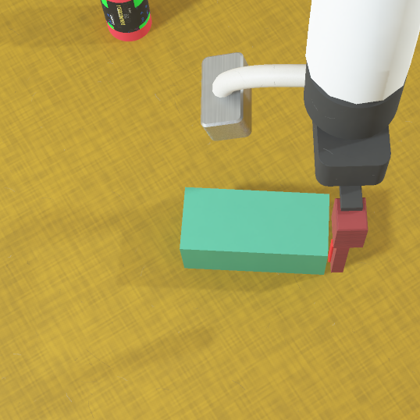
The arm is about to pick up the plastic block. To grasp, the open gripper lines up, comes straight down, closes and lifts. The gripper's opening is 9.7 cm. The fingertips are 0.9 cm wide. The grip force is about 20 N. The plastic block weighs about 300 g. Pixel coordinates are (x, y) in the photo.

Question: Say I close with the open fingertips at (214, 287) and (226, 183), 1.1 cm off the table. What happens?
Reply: It's held firmly, and lifts cleanly.
